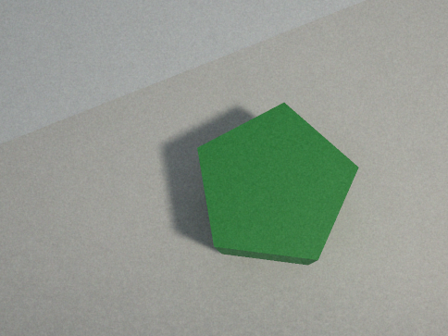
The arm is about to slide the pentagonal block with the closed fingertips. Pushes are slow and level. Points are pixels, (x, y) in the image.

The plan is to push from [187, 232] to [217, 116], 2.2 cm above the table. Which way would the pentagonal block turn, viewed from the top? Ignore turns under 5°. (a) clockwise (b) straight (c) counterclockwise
a
